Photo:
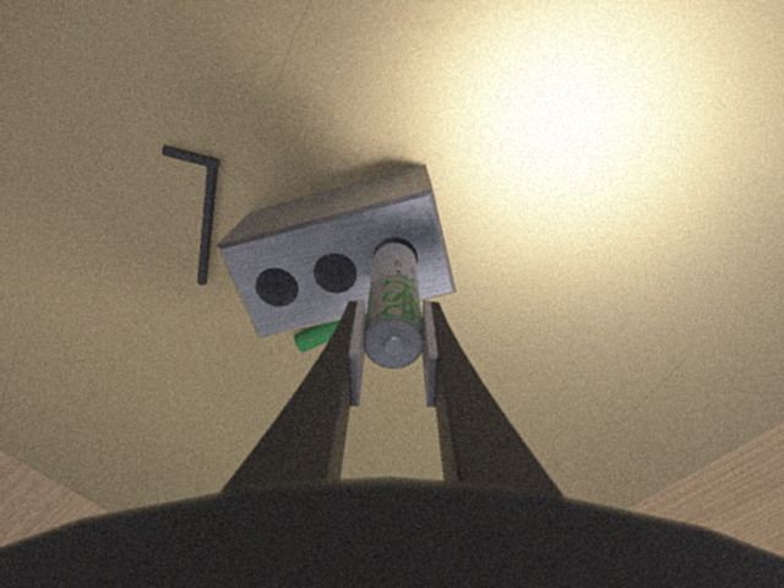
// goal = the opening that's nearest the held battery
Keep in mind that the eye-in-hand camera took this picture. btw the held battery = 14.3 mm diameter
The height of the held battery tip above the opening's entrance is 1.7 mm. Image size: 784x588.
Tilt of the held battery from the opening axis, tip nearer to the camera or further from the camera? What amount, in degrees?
0°
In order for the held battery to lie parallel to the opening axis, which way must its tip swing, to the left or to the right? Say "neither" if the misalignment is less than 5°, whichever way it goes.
neither
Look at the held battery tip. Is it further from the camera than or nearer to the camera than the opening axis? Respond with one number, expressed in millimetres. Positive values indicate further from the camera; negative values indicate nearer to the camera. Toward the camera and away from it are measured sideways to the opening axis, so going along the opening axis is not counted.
1.0
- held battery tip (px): (394, 263)
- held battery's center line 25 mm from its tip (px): (394, 296)
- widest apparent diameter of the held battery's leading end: 43 px
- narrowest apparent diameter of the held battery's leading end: 40 px
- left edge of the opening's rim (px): (373, 258)
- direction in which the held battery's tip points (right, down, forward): [0.01, -0.44, 0.90]
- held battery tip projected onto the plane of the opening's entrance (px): (394, 261)
